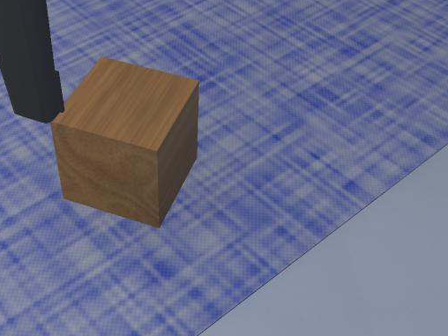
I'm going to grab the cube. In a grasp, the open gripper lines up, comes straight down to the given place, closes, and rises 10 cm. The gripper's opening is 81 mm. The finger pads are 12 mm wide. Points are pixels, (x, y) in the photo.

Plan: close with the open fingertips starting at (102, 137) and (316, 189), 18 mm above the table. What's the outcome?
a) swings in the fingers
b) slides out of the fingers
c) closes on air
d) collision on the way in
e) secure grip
d
